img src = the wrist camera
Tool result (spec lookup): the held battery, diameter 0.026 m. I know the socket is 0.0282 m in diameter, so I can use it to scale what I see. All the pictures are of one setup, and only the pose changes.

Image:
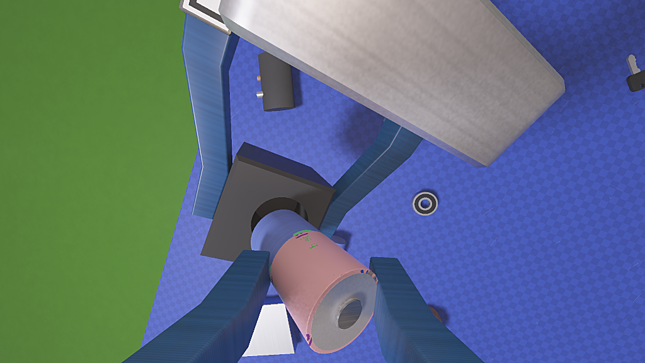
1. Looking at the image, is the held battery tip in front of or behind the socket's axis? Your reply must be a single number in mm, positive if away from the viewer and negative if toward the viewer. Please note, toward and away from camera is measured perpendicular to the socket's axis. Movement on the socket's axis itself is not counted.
1.2
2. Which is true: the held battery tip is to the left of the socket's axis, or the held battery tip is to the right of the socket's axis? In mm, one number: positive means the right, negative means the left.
-1.7
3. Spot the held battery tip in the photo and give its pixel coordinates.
[279, 236]
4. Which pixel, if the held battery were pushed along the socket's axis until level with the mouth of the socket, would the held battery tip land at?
[277, 227]

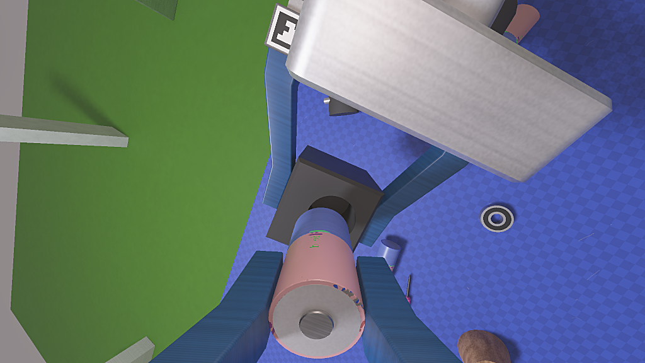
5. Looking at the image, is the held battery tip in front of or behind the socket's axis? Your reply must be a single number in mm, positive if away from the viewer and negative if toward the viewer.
-2.2
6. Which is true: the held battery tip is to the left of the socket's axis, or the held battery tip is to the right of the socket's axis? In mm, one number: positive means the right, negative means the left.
-5.0
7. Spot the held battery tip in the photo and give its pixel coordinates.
[321, 232]
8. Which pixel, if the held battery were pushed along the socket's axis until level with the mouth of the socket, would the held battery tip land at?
[322, 215]

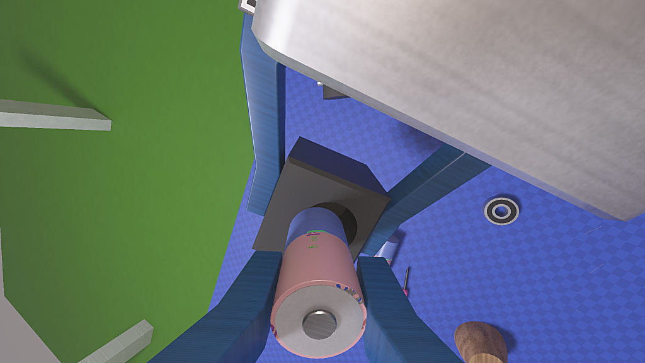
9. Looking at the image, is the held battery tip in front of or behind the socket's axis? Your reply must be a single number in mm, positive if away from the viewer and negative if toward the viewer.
1.1
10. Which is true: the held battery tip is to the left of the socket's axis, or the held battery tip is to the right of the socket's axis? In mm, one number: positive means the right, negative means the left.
-5.6
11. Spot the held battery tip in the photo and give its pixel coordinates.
[316, 232]
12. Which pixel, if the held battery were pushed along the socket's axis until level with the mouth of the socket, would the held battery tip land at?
[316, 231]

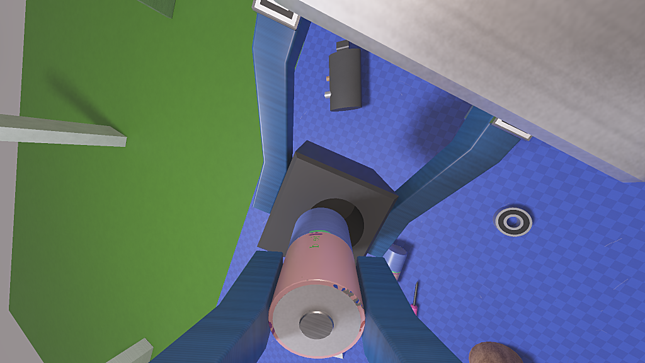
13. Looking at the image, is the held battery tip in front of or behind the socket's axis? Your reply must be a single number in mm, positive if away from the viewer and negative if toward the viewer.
3.2
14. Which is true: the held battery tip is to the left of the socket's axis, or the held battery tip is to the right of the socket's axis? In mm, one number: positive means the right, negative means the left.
-6.2
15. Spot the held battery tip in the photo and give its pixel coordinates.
[321, 232]
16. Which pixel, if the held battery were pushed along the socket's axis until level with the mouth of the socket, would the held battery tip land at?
[321, 232]

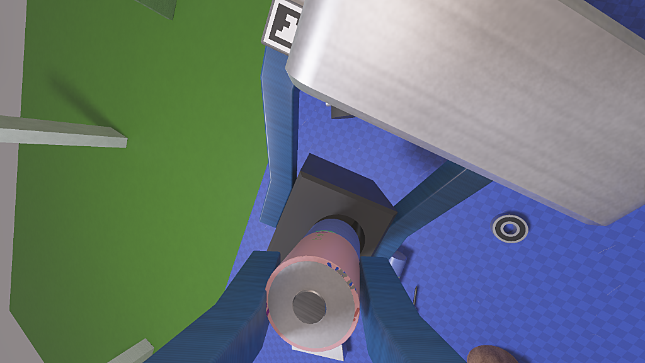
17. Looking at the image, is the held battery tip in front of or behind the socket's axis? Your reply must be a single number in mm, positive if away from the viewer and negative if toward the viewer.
-0.3
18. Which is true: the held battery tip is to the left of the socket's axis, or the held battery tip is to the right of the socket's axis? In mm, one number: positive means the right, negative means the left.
-2.3
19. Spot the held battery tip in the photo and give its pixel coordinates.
[332, 245]
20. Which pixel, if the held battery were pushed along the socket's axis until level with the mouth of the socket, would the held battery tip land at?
[332, 240]

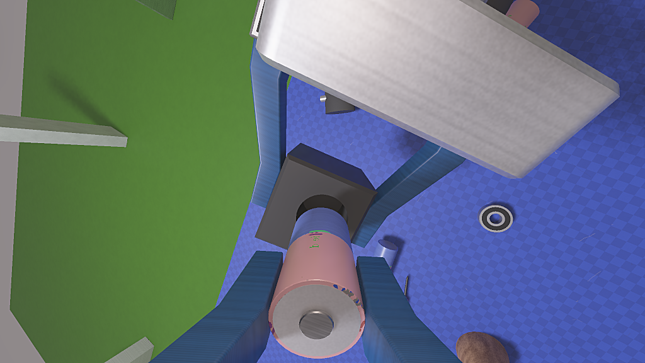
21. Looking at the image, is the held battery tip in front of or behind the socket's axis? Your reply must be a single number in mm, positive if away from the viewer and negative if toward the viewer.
0.0
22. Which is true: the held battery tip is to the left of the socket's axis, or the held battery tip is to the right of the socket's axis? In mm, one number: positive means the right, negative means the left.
0.0
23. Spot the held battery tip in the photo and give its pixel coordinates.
[321, 232]
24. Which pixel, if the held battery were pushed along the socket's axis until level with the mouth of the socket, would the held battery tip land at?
[321, 219]

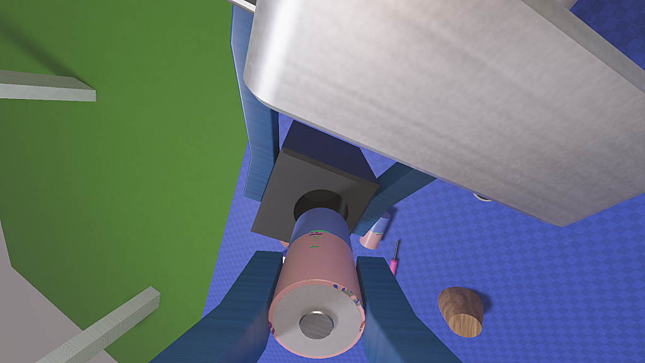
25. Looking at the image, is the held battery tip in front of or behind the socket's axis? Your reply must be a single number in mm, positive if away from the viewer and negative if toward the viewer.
3.3
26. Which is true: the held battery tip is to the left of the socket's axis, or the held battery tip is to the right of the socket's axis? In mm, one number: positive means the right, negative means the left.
-0.2
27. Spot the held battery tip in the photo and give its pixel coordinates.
[321, 232]
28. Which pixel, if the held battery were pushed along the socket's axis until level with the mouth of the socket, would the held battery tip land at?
[320, 218]

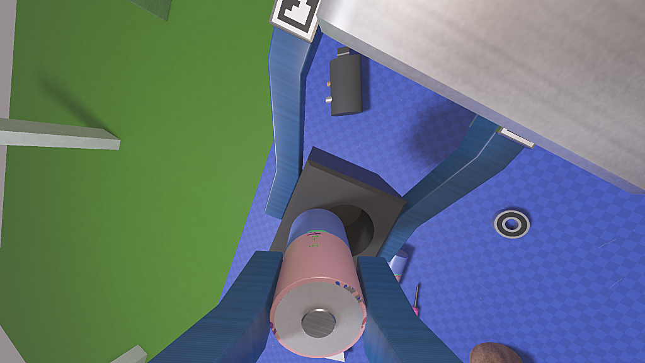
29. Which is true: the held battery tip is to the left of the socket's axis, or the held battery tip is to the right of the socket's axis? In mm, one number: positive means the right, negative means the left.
-13.1
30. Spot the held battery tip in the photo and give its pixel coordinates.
[317, 234]
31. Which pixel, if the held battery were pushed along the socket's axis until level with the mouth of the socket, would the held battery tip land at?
[317, 232]
